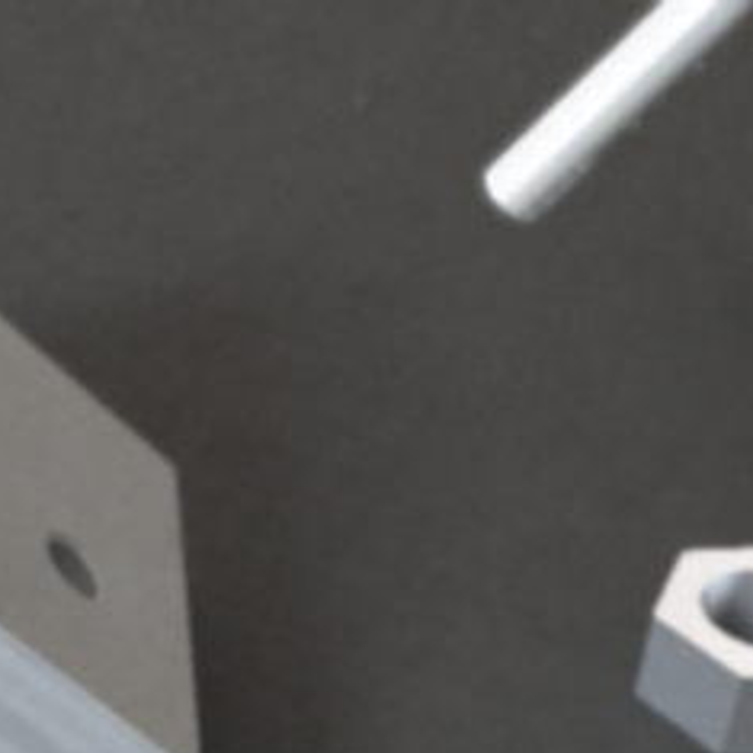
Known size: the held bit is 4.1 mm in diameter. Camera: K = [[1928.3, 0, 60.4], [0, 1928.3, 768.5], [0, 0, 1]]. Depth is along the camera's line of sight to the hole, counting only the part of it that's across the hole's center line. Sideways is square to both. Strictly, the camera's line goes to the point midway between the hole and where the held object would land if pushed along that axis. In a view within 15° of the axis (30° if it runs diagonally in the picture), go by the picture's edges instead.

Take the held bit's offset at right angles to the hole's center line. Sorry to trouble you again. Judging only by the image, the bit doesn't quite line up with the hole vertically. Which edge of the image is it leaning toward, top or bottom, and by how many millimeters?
Top, 0.7 mm
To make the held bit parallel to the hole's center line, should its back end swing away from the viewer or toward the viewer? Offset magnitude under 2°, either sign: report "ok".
away
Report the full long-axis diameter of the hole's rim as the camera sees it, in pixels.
73
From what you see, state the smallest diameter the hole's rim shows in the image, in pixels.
30
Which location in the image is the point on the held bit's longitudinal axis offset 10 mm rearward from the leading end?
(631, 82)
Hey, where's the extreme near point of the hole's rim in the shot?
(64, 575)
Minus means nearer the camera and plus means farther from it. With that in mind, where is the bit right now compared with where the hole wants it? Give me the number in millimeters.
+1.3 mm
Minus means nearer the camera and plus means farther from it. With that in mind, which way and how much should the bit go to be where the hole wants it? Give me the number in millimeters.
-1.3 mm
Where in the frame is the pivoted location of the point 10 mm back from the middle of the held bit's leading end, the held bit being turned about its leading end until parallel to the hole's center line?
(642, 88)
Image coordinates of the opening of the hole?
(76, 566)
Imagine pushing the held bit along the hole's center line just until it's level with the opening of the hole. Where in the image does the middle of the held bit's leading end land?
(76, 554)
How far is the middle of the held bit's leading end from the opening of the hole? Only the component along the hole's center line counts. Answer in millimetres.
37.8 mm
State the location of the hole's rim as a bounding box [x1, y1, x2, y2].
[50, 536, 102, 595]
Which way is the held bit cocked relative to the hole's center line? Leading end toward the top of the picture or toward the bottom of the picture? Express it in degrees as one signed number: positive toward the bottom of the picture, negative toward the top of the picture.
4
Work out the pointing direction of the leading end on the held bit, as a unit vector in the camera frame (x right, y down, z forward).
[-0.60, 0.51, 0.62]
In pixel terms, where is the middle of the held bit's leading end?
(505, 200)
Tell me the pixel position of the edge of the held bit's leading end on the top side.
(488, 181)
